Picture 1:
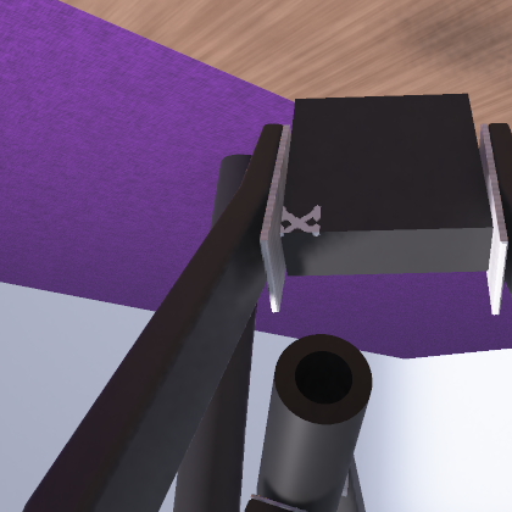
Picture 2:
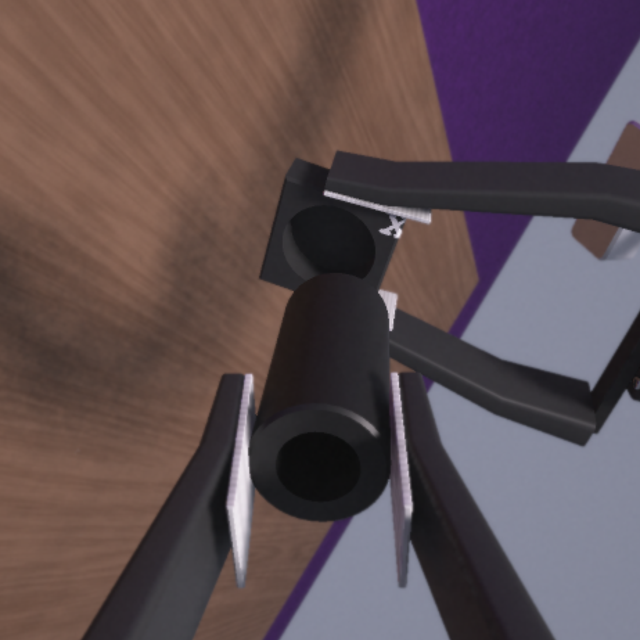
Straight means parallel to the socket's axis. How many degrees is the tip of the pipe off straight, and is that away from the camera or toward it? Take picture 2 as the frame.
12°, away from the camera
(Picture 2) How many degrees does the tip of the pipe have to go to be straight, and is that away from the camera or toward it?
12°, toward the camera
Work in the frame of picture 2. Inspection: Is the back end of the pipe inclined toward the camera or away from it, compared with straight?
The back end is inclined 12° toward the camera.
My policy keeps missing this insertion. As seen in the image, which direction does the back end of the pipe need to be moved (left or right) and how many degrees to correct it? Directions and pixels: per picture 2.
Left, 5 degrees
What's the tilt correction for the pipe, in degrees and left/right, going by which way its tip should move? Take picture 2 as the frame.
5° right
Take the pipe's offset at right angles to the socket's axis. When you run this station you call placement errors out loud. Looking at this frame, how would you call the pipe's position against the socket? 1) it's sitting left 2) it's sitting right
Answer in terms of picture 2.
2
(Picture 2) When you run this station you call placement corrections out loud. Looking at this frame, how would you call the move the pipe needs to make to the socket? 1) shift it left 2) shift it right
1
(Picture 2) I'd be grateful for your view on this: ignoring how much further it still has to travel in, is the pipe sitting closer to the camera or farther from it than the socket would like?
closer
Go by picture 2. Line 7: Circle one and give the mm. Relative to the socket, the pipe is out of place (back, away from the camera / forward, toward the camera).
Forward, toward the camera, 18.6 mm
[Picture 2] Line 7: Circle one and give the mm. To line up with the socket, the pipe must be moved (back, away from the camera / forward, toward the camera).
Back, away from the camera, 18.6 mm
